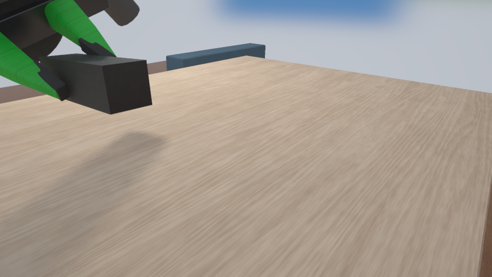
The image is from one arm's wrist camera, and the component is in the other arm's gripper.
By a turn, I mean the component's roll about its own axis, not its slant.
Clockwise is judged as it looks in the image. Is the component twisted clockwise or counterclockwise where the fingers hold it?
clockwise
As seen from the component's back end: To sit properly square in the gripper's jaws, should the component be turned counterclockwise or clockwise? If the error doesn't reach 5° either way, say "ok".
clockwise
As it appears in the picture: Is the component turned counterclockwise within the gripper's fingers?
no
